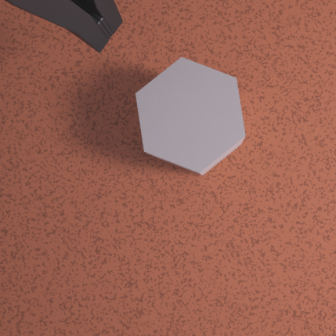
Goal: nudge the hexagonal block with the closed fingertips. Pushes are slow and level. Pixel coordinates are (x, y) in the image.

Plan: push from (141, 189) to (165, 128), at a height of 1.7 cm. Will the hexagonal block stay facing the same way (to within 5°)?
No.
